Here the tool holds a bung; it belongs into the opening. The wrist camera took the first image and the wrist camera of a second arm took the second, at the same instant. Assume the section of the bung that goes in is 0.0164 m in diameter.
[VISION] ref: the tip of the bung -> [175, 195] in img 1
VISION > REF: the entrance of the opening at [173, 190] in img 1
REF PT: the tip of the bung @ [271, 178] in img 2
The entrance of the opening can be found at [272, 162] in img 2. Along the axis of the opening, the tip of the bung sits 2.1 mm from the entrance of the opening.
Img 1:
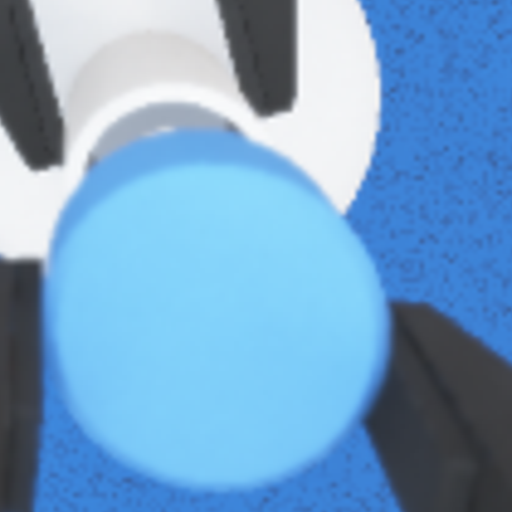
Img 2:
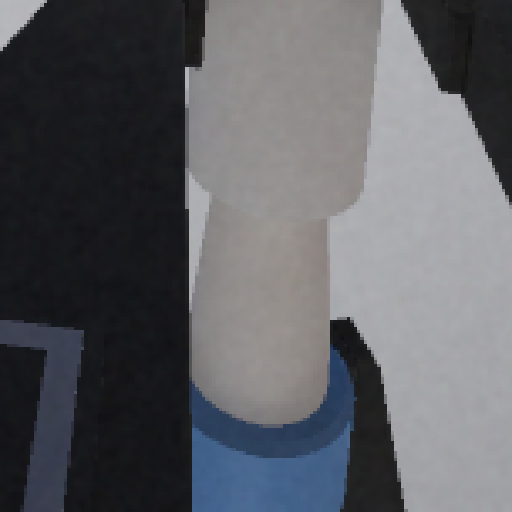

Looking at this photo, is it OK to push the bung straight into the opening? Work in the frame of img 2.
Yes. It's lined up and straight, so guide it straight in.
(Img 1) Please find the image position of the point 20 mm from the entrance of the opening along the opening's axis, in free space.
[189, 247]
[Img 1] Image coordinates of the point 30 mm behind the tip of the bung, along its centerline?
[202, 292]
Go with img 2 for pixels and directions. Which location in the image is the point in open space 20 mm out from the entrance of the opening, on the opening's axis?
[259, 314]
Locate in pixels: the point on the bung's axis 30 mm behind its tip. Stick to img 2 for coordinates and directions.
[252, 400]
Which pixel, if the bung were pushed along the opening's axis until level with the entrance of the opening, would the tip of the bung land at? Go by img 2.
[272, 162]
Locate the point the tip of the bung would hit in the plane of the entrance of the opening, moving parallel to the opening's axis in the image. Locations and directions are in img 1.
[173, 190]
